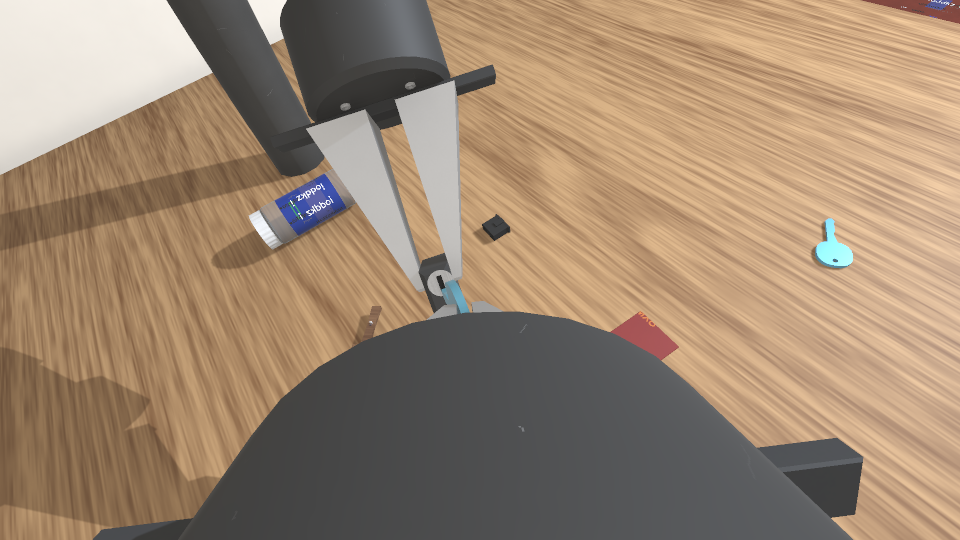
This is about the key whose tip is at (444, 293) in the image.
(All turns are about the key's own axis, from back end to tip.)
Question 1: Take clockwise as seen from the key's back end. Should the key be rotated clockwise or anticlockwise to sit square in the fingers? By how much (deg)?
12.5 deg clockwise
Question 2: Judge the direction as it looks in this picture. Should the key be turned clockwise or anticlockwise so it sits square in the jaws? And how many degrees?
12.5 deg clockwise
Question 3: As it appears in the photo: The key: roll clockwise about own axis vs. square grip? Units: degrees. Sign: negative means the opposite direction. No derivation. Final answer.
-12.5
